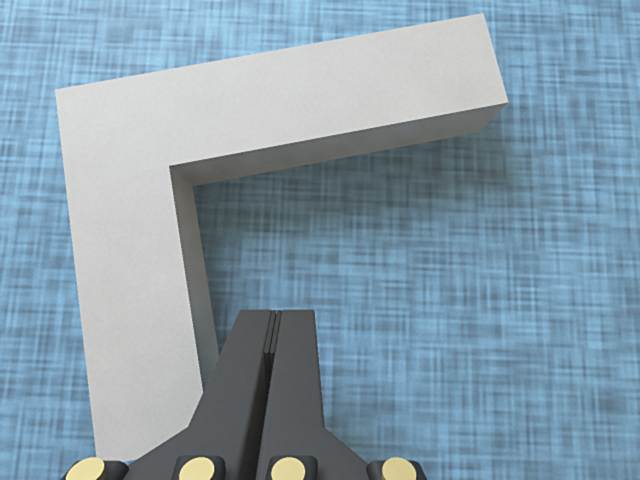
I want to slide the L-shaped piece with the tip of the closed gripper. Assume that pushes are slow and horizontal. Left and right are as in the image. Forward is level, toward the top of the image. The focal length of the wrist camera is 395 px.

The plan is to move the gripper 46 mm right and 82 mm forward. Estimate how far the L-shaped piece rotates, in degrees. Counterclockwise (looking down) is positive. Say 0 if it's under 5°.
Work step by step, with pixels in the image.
The push goes from [278, 340] to [442, 44].
In the image, it goes mostly up.
The center of mass is at [237, 181]. Projected to the push's height, it's at [233, 175].
The push's line passes right of the center of mass.
Pushing up, right of the center of mass, turns it counterclockwise.
Answer: 19

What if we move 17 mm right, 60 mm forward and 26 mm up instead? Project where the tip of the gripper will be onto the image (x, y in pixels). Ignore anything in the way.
[351, 63]
